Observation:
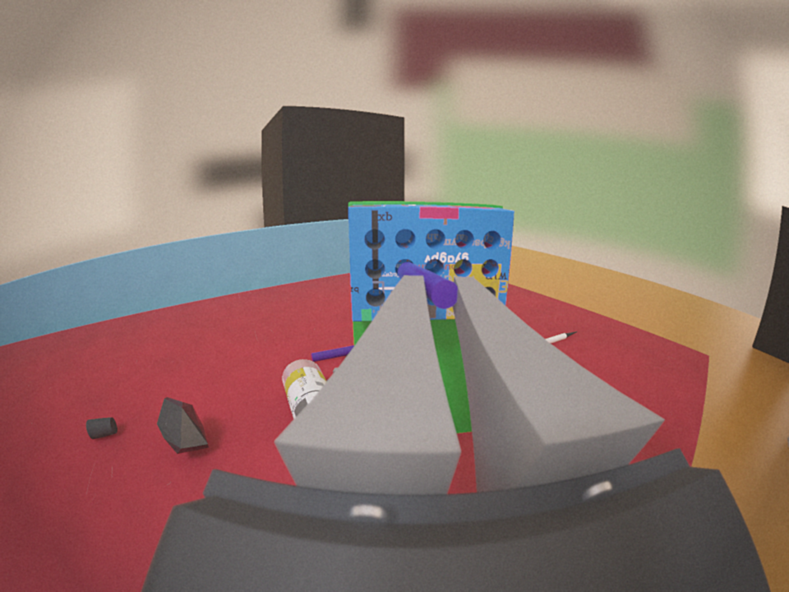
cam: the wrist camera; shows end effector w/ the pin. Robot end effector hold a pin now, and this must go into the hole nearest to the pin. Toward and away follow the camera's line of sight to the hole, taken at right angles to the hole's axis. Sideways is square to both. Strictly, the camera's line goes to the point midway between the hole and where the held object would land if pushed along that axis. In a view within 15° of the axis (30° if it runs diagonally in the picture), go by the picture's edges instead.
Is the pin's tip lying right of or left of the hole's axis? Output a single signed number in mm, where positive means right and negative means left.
0.5
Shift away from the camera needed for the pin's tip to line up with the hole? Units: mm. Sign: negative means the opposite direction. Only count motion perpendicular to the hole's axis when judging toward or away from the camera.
-0.9
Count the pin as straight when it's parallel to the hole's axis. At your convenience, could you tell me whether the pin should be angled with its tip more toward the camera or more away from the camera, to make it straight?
Toward
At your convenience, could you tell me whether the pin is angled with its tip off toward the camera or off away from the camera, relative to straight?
Away
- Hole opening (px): (405, 268)
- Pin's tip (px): (407, 272)
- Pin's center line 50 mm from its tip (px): (441, 292)
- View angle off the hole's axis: 15°
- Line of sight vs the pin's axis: 16°
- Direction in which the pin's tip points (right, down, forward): [-0.20, -0.21, 0.96]
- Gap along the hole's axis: 4.6 mm
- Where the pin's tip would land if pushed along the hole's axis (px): (406, 269)
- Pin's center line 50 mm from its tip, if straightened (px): (422, 309)
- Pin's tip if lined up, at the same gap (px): (405, 270)
